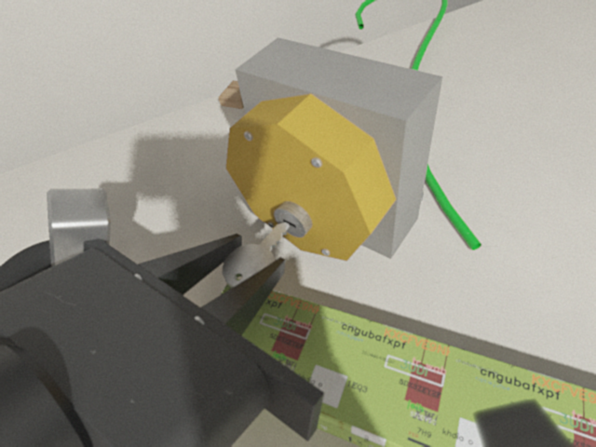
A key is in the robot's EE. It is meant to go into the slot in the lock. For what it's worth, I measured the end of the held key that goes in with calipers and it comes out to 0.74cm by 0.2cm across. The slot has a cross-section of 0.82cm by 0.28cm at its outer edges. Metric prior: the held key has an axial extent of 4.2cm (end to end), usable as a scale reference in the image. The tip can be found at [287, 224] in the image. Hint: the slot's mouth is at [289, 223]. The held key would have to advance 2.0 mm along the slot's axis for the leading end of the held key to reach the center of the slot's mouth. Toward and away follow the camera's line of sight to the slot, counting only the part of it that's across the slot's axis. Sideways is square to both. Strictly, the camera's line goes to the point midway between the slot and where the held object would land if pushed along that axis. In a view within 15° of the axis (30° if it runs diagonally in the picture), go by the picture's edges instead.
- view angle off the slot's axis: 62.7 degrees
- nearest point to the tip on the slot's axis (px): [287, 226]
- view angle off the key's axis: 63.1 degrees
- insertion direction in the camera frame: [0.58, -0.67, 0.47]
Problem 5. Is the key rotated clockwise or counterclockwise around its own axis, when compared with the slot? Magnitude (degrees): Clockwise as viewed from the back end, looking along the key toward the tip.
Can't tell exactly from this view: somewhere between 25.0 degrees clockwise and 8.0 degrees counterclockwise. I'd look again from closer, or from another side.
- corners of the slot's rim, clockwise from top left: [282, 218], [295, 224], [296, 228], [283, 222]
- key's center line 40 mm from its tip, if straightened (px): [235, 282]
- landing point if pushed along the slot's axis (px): [289, 222]
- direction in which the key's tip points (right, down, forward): [0.58, -0.67, 0.47]
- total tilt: 0.0 degrees
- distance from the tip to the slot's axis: 1 mm
